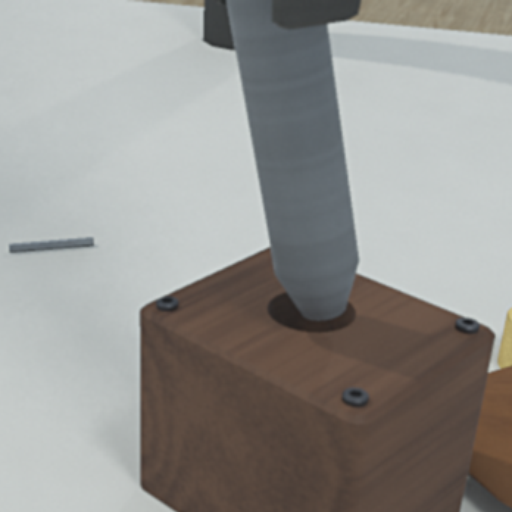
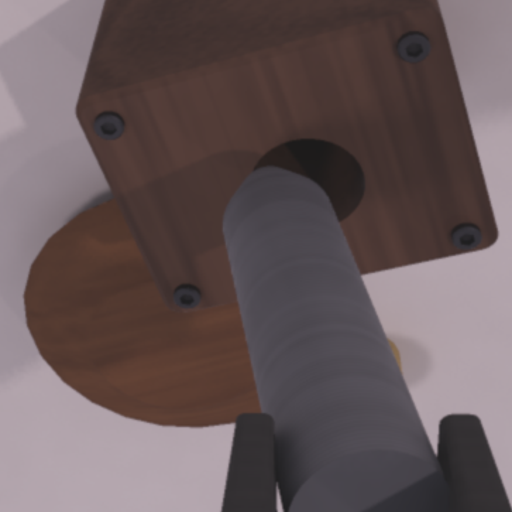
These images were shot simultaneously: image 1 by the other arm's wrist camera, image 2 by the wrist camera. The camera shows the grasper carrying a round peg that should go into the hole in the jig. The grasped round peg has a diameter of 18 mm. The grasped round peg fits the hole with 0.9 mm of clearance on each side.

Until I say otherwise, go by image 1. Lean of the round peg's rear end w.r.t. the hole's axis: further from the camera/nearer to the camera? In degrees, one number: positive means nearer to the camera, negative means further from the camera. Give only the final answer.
-1
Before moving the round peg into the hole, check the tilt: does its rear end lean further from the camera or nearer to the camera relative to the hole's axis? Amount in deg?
Further, 1°
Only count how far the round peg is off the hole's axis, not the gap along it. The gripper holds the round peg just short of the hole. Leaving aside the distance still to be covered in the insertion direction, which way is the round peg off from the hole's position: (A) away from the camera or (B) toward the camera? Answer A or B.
B
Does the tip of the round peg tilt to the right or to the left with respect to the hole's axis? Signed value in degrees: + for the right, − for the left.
13
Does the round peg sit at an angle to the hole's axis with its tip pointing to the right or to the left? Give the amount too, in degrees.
Right, 13°
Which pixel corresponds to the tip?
[323, 309]
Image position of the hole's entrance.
[311, 310]
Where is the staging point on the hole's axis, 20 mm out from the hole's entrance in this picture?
[319, 229]
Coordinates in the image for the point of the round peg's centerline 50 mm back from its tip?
[288, 84]
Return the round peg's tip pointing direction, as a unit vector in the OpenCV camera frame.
[0.22, 0.86, 0.46]
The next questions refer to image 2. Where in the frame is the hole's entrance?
[307, 185]
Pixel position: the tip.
[268, 191]
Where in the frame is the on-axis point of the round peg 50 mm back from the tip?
[326, 375]
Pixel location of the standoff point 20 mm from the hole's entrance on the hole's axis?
[311, 263]
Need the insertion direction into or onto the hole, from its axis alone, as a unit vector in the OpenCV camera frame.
[0.07, -0.52, 0.85]
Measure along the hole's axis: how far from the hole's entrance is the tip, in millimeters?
4.0 mm
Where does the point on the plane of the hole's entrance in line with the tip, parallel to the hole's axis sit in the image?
[268, 176]
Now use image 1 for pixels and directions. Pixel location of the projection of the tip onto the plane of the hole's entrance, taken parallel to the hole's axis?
[322, 325]
